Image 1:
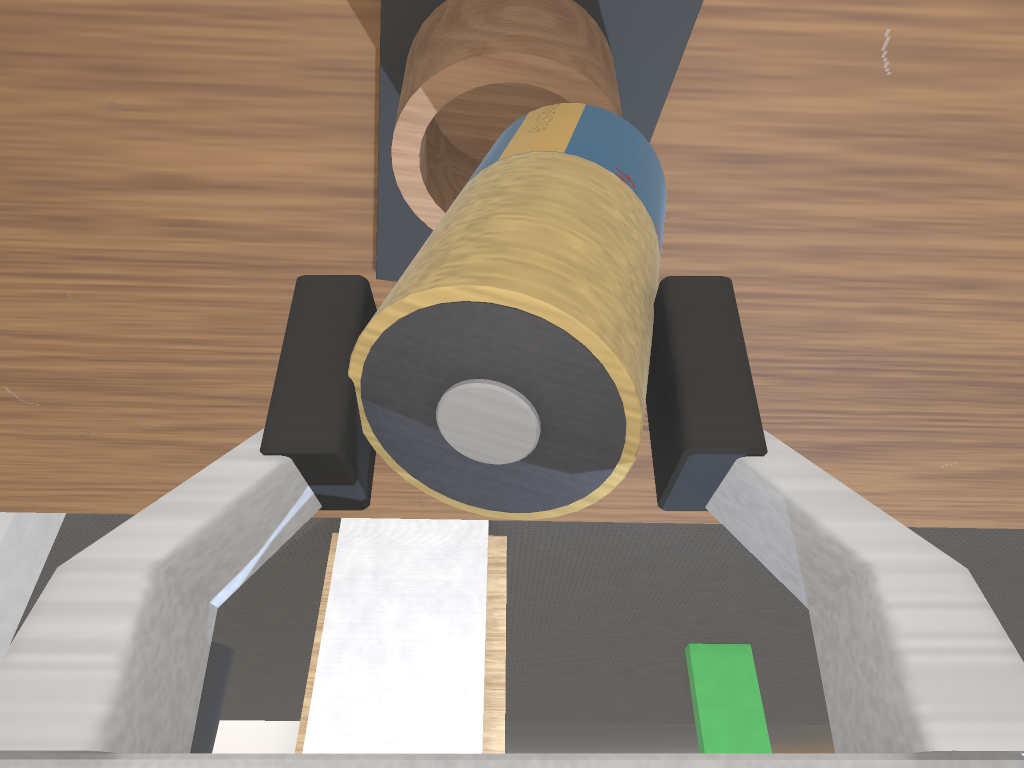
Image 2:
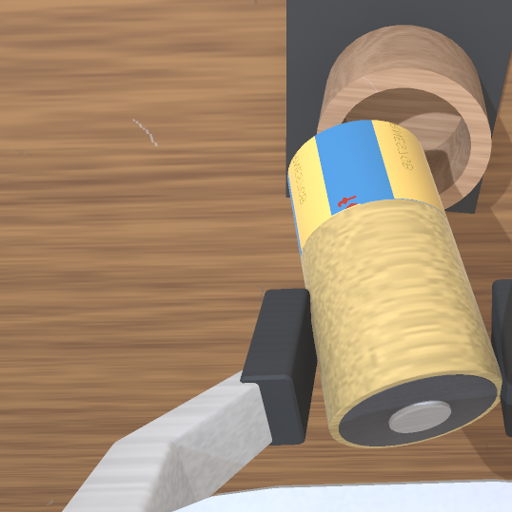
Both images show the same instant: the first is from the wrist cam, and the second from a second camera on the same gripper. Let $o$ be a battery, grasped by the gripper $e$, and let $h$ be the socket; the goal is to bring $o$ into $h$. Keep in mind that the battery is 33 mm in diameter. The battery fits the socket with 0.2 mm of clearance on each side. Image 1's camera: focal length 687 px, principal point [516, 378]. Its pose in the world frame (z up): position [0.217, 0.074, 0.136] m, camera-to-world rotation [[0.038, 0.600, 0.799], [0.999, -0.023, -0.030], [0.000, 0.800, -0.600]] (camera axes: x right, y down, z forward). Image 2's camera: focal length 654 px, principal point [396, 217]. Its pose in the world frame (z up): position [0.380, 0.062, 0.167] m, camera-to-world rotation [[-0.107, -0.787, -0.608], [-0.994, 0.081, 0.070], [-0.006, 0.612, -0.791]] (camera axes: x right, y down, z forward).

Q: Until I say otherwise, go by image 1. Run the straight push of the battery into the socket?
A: Not yet. Tilt the battery's tail end 11 deg to the right and 16 deg away from the viewer, pivoting on its tip. Shift the battery 11.1 mm to the left and 0.8 mm toward the viewer. Then slide it straight in.
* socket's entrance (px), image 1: [509, 167]
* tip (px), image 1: [571, 198]
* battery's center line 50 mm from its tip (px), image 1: [511, 361]
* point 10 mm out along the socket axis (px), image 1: [509, 202]
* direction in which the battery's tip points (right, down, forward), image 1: [0.21, -0.60, 0.77]
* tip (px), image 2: [356, 170]
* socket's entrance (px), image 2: [403, 149]
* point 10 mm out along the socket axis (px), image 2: [403, 171]
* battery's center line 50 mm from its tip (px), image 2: [405, 359]
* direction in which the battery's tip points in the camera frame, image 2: [-0.22, -0.77, 0.60]
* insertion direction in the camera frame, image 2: [0.01, -0.61, 0.79]
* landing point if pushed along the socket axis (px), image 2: [358, 151]
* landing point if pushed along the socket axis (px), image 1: [569, 168]
